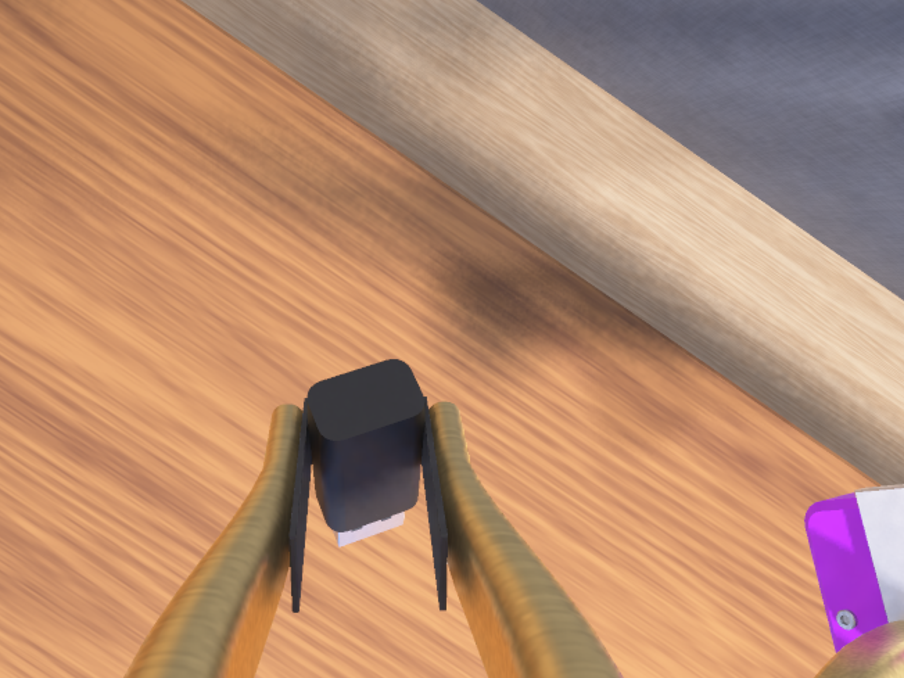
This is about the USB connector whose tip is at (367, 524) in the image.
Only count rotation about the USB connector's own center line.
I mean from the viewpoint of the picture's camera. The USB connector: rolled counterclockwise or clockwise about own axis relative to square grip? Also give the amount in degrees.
20° counterclockwise

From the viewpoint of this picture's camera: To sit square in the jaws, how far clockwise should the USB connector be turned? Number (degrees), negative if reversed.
+20

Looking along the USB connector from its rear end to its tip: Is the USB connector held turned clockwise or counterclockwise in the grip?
counterclockwise
